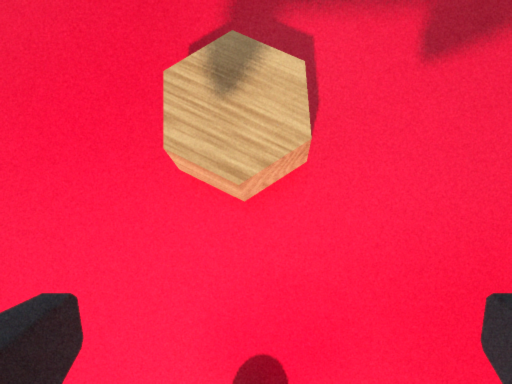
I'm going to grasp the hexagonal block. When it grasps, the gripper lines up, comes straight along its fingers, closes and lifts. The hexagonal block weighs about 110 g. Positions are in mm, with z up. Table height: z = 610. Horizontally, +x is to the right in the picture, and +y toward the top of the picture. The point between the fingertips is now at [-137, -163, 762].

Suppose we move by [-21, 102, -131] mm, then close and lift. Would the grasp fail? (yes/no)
no

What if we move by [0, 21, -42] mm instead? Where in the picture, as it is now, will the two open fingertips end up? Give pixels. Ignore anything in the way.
[144, 245] and [412, 244]

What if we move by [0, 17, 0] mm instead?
[87, 238] and [473, 236]

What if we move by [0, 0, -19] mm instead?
[113, 314] and [447, 315]

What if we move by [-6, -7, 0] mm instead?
[50, 353] and [458, 356]

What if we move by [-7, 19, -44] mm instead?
[125, 251] and [390, 250]

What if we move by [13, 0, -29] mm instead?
[172, 314] and [483, 314]
